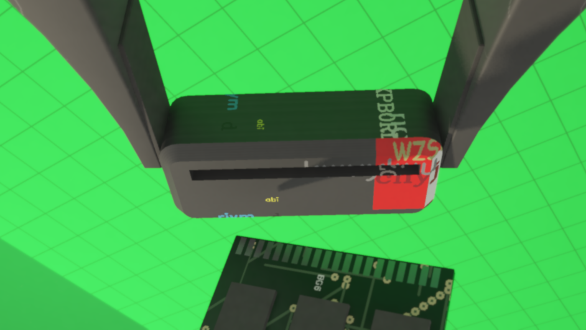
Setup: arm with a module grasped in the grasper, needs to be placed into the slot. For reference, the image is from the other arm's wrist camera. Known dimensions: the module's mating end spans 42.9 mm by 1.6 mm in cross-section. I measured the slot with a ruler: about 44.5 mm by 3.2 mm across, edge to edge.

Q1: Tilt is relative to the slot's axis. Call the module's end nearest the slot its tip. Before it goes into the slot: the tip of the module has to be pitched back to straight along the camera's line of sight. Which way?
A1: Away from the lens
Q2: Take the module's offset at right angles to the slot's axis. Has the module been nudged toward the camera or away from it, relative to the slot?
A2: Away from it
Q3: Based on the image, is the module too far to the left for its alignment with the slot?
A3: No
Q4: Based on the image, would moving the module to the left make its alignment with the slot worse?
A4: No
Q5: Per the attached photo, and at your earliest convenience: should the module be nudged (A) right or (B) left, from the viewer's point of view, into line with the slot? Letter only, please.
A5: B
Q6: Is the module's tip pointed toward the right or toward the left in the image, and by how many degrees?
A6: Toward the right, 16.8°
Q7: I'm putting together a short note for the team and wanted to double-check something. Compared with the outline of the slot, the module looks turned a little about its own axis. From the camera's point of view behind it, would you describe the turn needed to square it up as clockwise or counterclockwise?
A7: Clockwise
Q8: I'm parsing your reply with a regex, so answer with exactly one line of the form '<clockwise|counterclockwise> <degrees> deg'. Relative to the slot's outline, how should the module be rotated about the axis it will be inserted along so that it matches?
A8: clockwise 12.9 deg
